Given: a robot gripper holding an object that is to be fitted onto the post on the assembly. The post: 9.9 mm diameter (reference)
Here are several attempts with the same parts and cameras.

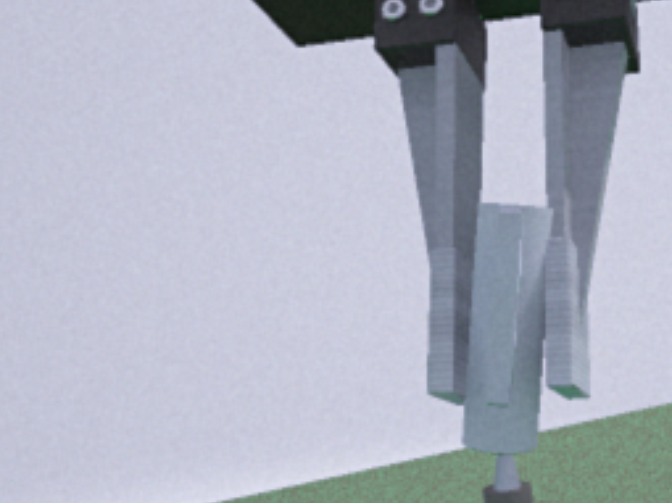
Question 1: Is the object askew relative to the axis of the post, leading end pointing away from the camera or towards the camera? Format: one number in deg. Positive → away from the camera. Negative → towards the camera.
3
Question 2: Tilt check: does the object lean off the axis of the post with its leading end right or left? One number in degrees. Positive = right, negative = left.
-8
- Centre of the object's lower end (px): [499, 444]
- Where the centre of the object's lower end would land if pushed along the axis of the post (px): [499, 451]
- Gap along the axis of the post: 1.2 mm

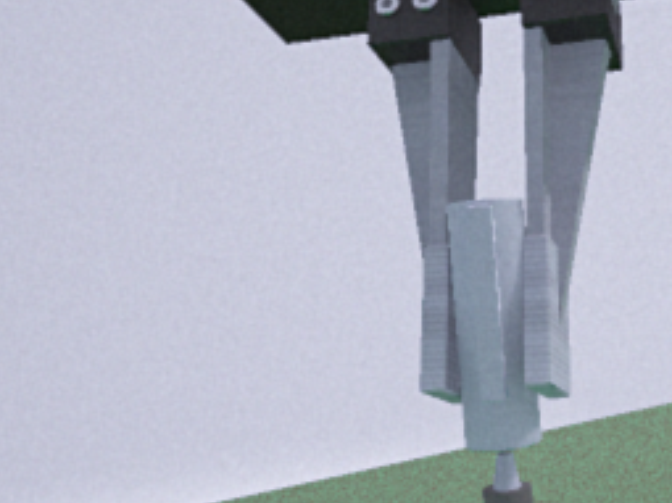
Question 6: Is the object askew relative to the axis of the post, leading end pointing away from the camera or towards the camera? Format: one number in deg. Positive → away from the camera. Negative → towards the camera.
0
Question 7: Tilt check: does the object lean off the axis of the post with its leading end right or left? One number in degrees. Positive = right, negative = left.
0
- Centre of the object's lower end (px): [503, 443]
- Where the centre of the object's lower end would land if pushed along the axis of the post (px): [504, 453]
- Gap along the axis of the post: 1.7 mm

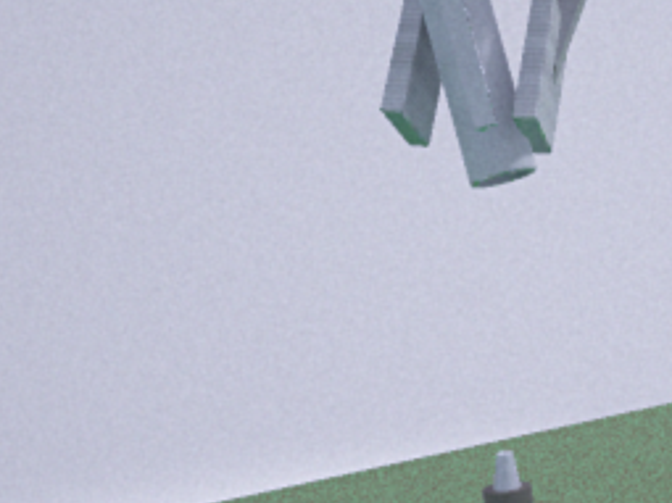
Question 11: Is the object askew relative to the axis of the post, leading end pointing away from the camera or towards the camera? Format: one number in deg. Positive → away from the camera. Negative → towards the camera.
-3
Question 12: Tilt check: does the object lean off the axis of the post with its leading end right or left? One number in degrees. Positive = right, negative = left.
11
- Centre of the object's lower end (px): [504, 178]
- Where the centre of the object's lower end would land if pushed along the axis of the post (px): [524, 436]
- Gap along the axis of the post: 52.1 mm

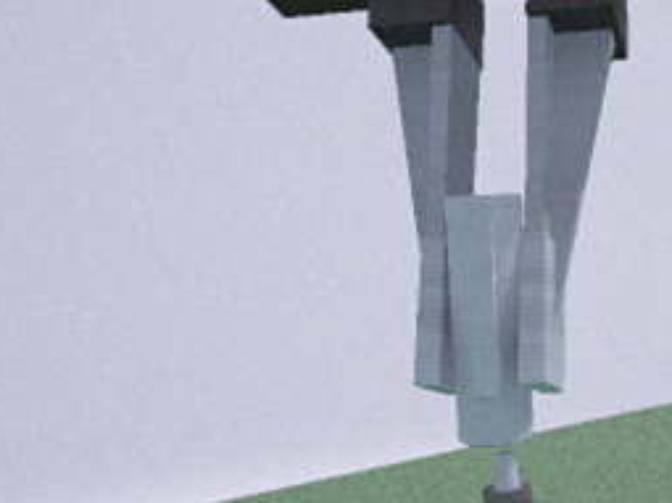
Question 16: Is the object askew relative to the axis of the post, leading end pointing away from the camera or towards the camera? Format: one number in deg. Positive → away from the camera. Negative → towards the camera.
3
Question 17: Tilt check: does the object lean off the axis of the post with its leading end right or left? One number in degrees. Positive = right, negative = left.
-1
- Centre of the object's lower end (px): [496, 437]
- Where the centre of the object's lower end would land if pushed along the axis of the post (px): [497, 452]
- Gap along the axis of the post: 2.9 mm

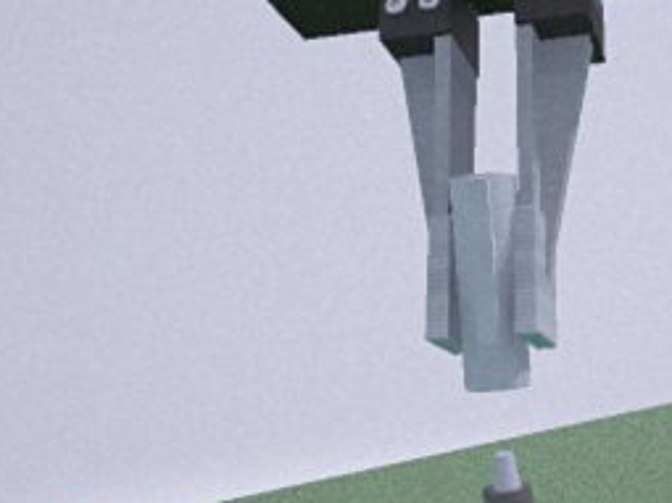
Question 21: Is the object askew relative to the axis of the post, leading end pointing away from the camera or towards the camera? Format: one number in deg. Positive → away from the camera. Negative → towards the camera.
-2
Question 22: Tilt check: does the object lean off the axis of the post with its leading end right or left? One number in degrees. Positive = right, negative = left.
0
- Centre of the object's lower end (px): [498, 387]
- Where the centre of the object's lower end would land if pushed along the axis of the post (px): [501, 430]
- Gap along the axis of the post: 9.1 mm

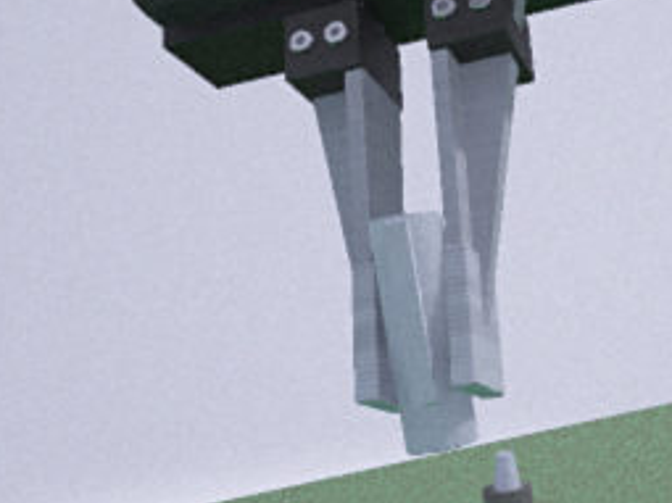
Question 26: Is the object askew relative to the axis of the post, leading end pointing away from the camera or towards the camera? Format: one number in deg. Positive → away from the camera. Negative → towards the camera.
-2
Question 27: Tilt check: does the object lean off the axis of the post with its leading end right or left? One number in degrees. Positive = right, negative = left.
5
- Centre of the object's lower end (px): [443, 445]
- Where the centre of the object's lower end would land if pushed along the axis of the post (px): [443, 450]
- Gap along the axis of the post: 0.8 mm

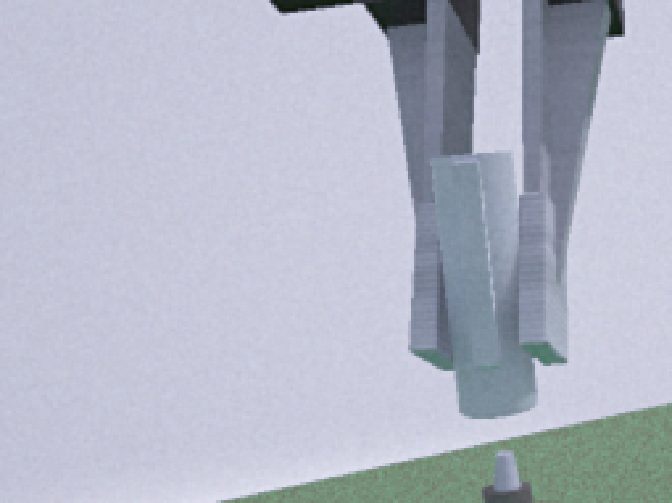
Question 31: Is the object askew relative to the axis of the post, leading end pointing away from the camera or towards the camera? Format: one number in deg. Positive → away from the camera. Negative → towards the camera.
6
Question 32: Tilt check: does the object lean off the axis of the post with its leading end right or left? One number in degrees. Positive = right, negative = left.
2
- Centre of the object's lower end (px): [498, 407]
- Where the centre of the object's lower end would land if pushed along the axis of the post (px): [502, 460]
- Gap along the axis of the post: 9.3 mm

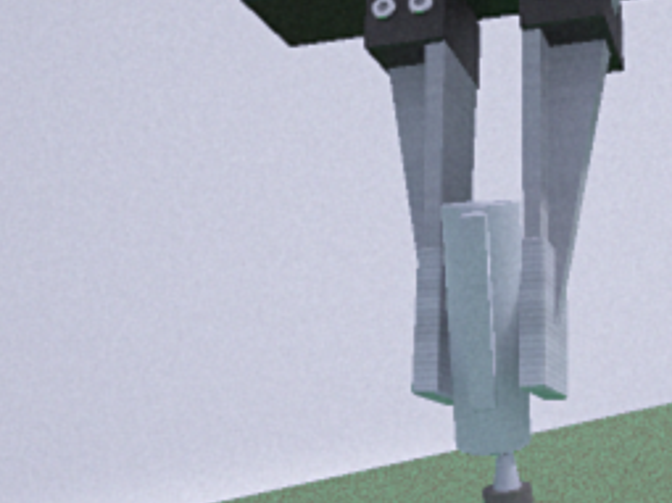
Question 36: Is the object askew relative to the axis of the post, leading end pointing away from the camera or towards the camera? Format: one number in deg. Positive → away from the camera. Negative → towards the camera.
9
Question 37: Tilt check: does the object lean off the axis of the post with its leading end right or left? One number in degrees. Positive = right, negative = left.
-1
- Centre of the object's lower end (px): [493, 442]
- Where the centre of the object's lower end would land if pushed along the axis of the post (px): [494, 451]
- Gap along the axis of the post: 1.7 mm
